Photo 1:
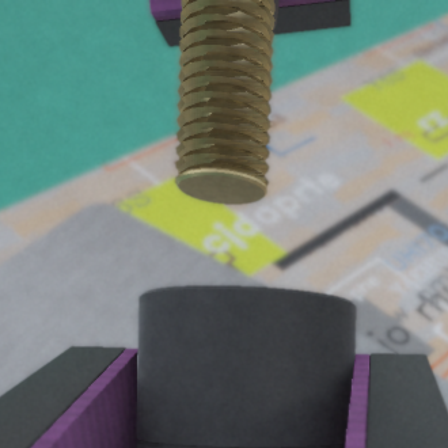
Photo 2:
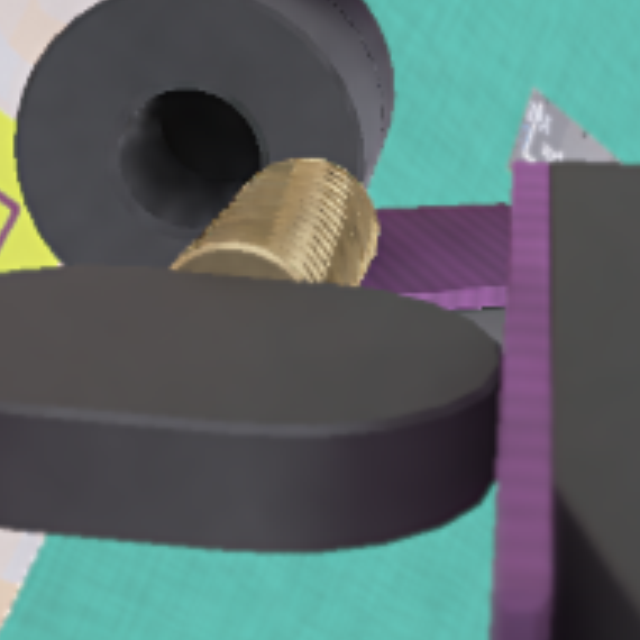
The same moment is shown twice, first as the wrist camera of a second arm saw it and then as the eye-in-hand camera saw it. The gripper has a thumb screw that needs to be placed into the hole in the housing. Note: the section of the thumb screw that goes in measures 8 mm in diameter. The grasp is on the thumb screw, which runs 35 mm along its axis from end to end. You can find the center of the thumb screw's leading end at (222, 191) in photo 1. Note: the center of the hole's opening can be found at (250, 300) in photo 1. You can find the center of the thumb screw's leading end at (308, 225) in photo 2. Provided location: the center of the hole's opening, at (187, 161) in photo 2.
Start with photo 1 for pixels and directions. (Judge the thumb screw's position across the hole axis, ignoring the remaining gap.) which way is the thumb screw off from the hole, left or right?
left
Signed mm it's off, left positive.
2.7 mm
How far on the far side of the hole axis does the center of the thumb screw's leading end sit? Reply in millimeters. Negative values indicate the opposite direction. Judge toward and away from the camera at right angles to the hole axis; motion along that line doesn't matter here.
-7.7
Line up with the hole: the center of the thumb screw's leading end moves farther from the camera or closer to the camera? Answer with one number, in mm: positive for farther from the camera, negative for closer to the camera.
7.7
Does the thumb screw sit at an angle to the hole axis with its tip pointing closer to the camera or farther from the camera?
Closer
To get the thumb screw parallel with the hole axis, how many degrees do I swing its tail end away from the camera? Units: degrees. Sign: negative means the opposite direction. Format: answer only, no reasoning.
-3
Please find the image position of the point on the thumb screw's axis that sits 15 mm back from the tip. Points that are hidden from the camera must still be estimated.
(228, 18)
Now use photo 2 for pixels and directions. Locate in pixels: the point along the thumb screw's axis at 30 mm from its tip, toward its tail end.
(160, 428)
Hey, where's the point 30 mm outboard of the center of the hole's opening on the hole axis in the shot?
(51, 323)
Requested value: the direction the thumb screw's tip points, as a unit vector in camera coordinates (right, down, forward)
[0.08, -0.30, 0.95]
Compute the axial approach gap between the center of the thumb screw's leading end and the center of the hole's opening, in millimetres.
8.2 mm
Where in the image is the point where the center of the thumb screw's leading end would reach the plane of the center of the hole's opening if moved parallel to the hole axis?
(326, 189)
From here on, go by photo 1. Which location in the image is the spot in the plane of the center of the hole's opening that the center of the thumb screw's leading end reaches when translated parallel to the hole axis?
(220, 287)
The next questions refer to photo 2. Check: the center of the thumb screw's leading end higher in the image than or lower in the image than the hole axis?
Lower
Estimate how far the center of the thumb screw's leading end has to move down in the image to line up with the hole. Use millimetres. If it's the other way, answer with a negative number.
-1.6
